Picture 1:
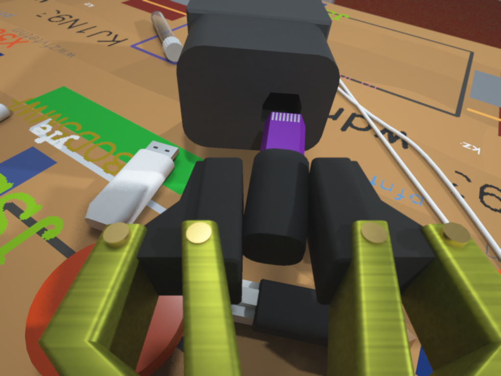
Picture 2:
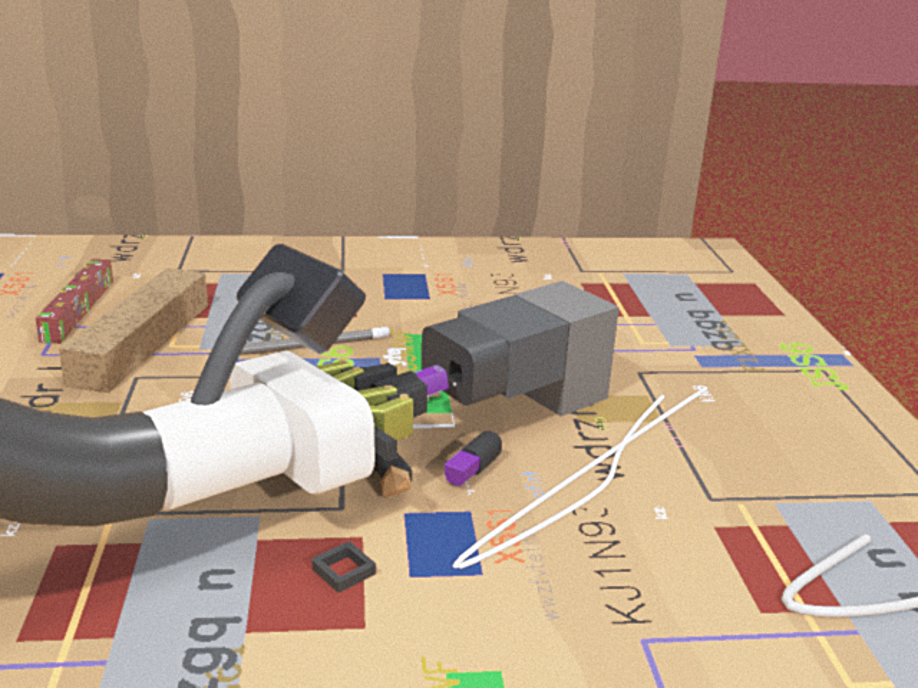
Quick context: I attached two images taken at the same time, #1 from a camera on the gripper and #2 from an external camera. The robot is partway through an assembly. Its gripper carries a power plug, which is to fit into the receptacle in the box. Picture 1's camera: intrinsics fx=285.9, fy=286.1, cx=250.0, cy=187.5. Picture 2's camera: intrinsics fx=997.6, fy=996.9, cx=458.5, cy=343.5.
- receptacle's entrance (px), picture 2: [455, 371]
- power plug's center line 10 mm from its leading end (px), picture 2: [427, 380]
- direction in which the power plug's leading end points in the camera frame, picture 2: [0.86, -0.28, 0.43]
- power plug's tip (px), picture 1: [284, 126]
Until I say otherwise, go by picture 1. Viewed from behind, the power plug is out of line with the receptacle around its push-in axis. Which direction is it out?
Counterclockwise
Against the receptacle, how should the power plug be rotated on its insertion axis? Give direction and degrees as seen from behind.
Clockwise 5°
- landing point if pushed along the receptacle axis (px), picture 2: [455, 371]
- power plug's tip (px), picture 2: [442, 375]
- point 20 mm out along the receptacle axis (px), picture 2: [428, 380]
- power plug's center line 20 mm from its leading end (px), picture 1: [279, 175]
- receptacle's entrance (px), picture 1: [281, 108]
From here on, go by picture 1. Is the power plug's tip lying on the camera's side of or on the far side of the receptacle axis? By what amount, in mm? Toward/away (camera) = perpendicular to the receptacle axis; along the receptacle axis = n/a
0.1 mm to the far side
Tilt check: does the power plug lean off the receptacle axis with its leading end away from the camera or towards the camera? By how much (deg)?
3° towards
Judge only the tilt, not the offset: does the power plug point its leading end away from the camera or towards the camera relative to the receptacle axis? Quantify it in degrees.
3° towards
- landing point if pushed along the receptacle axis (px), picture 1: [282, 109]
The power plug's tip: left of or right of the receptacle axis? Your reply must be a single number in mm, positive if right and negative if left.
0.2
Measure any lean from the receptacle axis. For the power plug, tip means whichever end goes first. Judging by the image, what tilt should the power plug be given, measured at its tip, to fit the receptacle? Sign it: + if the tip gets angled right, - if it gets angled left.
-9°
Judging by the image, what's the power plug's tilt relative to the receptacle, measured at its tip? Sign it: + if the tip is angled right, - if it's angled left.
9°
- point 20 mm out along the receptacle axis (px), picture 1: [286, 147]
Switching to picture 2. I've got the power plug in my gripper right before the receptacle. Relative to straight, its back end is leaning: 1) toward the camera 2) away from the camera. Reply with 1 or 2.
2
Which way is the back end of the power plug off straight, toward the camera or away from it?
Away from the camera, by 9°.
